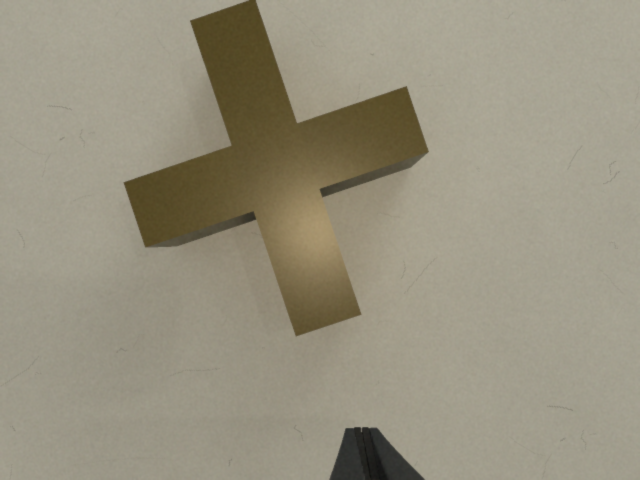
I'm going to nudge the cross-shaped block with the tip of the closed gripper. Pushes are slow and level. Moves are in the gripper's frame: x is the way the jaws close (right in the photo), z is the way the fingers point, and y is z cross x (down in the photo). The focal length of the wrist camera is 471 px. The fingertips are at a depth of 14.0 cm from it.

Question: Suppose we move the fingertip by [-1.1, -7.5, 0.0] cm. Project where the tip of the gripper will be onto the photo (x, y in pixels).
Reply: [322, 192]

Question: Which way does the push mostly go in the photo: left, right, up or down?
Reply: up

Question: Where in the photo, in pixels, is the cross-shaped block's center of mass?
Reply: [280, 174]

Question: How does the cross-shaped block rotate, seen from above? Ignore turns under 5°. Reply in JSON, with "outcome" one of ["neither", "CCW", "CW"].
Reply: {"outcome": "CCW"}
